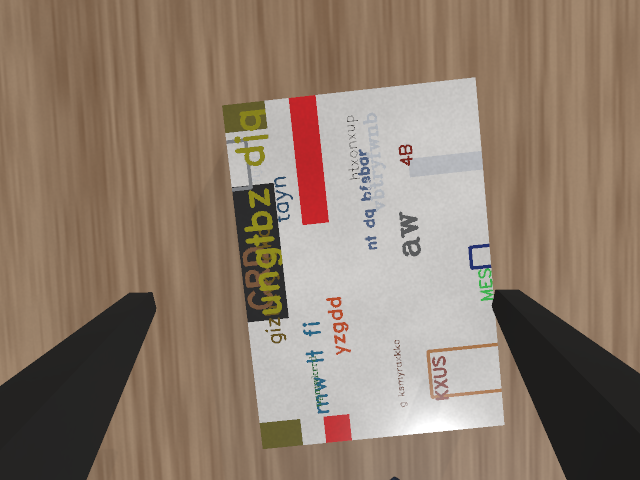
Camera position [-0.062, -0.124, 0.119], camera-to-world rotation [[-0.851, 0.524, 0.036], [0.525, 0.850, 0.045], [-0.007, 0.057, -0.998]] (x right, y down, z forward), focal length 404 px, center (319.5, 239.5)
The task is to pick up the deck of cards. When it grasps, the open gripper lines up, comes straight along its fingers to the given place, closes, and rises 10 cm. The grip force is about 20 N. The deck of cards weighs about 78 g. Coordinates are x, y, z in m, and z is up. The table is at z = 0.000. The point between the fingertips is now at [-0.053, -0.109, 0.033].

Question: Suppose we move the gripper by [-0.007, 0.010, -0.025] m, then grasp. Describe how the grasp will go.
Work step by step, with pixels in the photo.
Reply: Open fingertips: [231, 300] and [494, 298]
Their height above the table: 0.007 m
Way in: clear.
The fingers overlap it by 0.012 m from their tips.
Width at the pads: 0.063 m
Once gripped, the pads press on it about 5° from head-on.
Weight: about 78 g
Center of mass: [362, 264]
The pads can hold that.
Answer: It's held firmly, and lifts cleanly.

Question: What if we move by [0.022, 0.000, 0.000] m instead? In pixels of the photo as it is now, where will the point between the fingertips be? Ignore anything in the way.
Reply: [238, 350]
